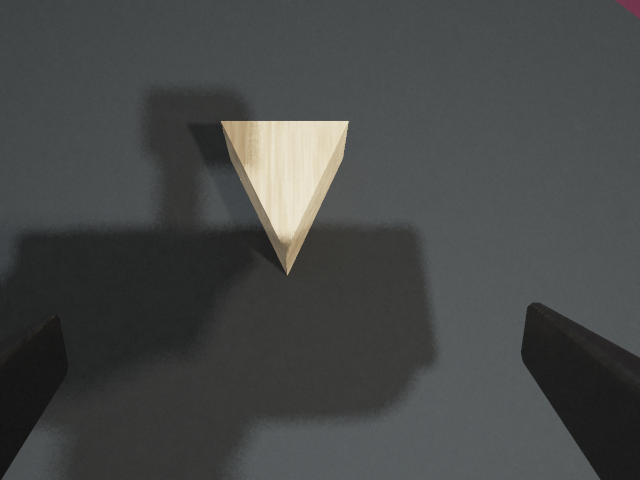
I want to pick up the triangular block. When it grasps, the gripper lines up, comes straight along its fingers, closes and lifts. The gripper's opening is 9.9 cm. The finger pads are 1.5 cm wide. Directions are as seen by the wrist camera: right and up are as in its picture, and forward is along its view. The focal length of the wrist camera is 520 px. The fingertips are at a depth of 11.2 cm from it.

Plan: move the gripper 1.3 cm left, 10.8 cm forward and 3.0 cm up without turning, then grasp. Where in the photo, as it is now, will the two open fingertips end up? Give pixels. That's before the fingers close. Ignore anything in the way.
(161, 220) and (395, 216)

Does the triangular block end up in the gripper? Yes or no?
Yes

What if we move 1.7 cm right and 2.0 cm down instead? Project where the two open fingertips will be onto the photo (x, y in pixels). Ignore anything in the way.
(142, 435) and (599, 420)
